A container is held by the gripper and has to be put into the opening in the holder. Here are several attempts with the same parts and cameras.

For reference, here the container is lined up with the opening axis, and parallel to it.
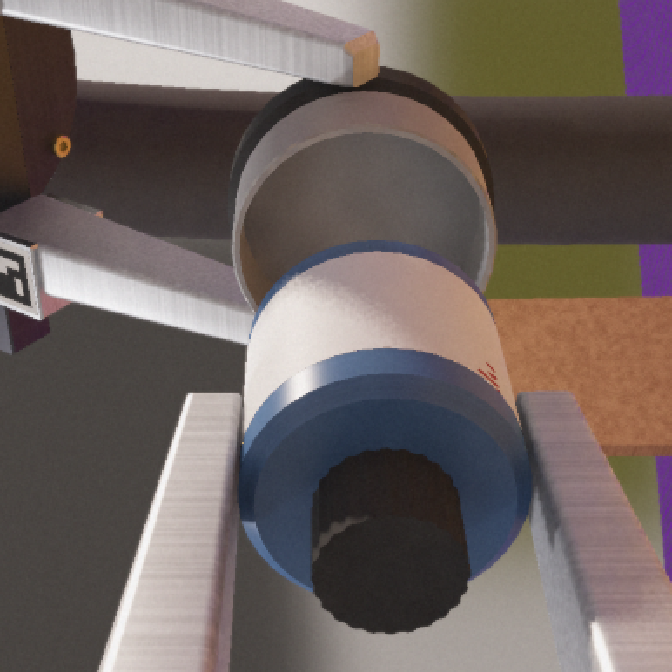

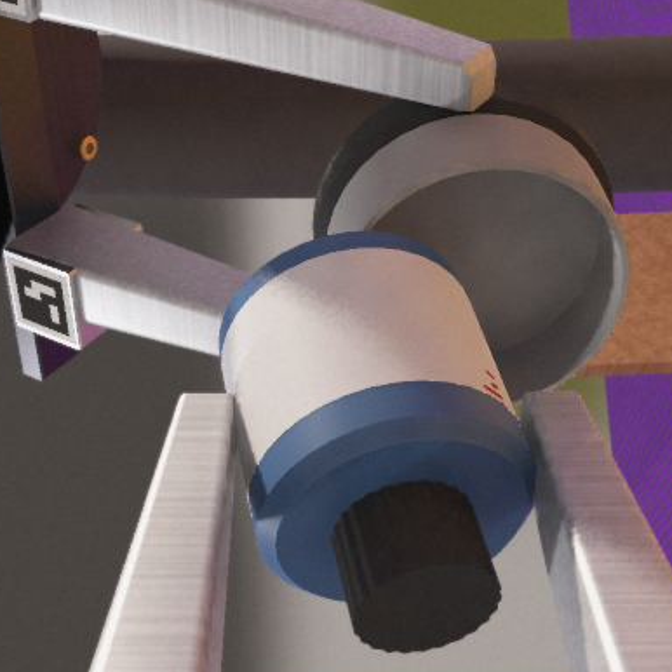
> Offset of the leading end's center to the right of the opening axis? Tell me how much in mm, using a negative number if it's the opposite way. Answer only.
-20

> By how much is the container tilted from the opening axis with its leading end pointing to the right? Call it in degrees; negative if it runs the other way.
-5
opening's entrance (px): (481, 298)
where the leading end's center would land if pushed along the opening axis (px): (338, 305)
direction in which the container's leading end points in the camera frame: [-0.18, -0.74, 0.65]

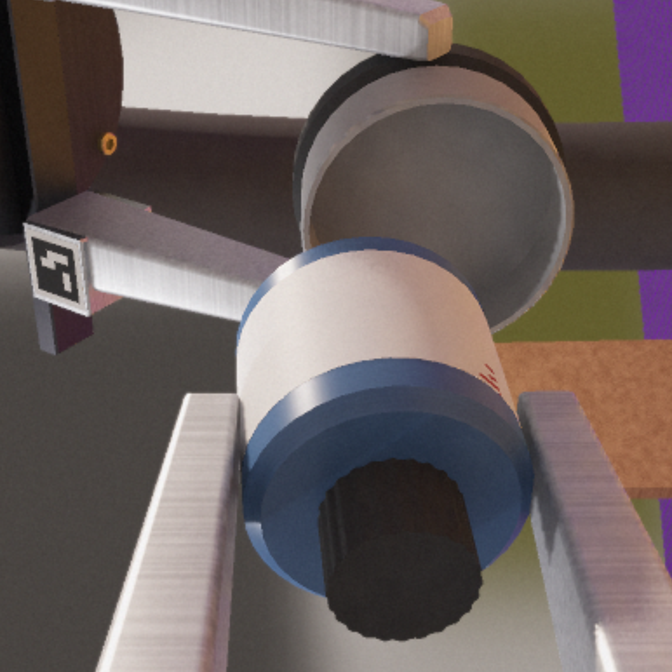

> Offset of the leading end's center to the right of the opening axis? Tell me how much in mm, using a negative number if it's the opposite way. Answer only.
-14

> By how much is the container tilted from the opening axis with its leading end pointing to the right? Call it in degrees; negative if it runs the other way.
-3
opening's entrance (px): (437, 229)
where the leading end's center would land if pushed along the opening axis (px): (353, 259)
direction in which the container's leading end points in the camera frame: [-0.06, -0.64, 0.77]

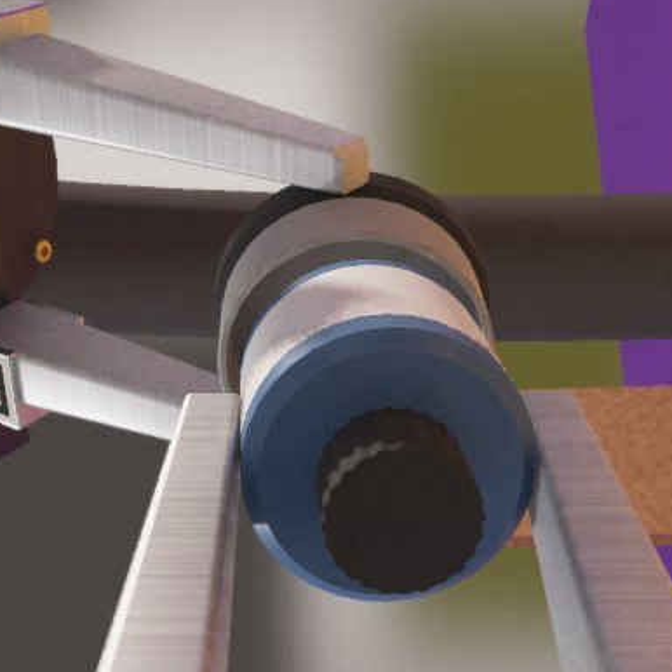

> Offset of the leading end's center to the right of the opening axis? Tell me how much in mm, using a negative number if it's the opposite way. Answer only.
1

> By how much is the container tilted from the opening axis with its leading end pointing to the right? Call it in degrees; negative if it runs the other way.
-3
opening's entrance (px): (356, 362)
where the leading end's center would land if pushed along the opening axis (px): (357, 336)
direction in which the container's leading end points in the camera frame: [-0.04, -0.38, 0.93]

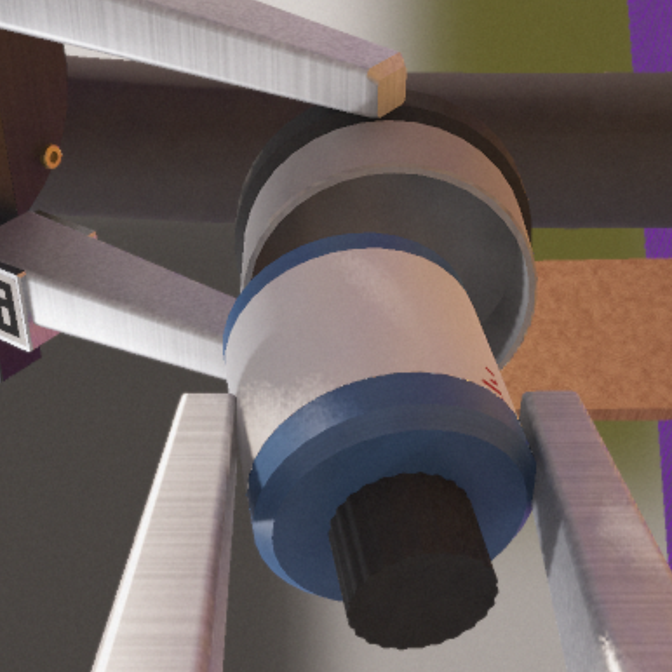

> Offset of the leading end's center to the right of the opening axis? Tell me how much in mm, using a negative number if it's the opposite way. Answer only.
-6

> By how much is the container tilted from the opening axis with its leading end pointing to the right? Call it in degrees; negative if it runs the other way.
-8
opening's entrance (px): (388, 302)
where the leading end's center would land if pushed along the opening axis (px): (343, 306)
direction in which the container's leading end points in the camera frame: [-0.15, -0.70, 0.70]

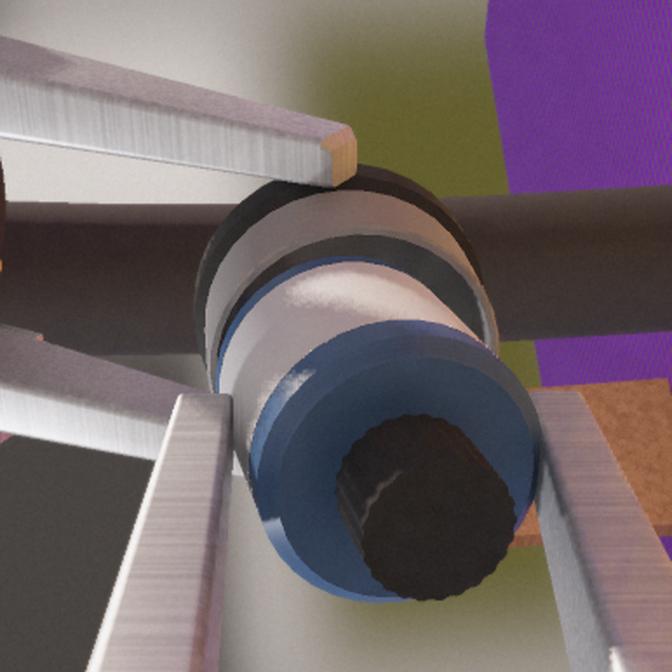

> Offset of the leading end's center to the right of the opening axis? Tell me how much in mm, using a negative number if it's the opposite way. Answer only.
-3

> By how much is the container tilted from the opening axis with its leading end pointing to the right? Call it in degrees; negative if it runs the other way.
-8
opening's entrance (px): (354, 365)
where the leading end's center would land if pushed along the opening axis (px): (332, 362)
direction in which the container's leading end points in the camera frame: [-0.20, -0.41, 0.89]

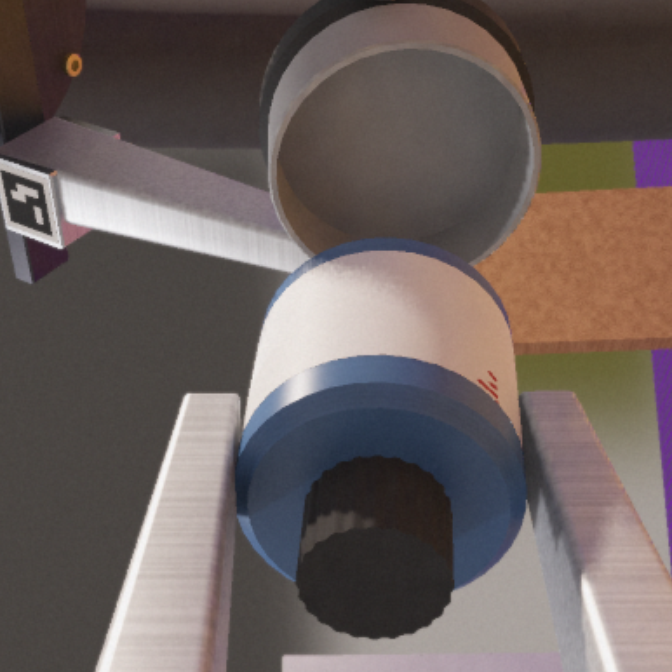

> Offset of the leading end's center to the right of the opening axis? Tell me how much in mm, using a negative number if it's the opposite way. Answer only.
-6

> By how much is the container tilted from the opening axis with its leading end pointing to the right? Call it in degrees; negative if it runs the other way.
5
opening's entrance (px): (404, 173)
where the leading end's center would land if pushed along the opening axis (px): (371, 226)
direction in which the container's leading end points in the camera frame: [0.08, -0.62, 0.78]

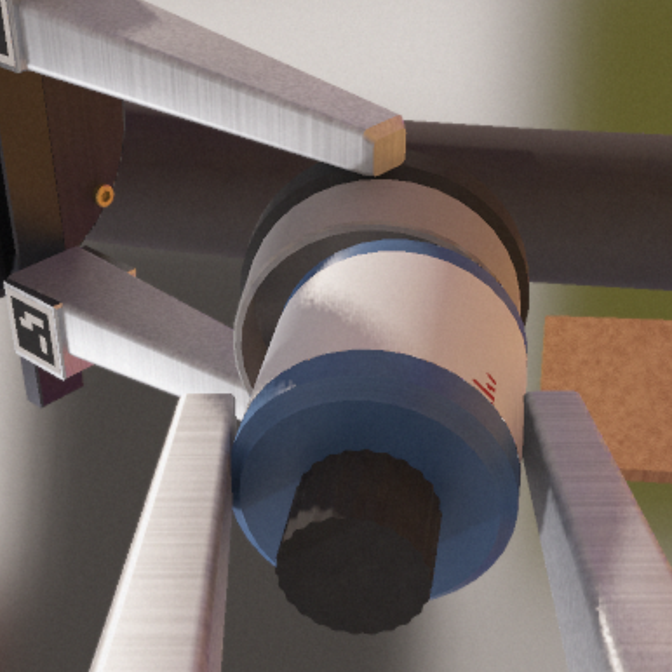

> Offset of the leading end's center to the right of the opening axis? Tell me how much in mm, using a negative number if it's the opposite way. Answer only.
4

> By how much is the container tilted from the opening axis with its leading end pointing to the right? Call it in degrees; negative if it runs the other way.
3
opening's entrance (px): (375, 354)
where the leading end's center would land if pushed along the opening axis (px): (404, 326)
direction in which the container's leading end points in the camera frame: [0.18, -0.60, 0.78]
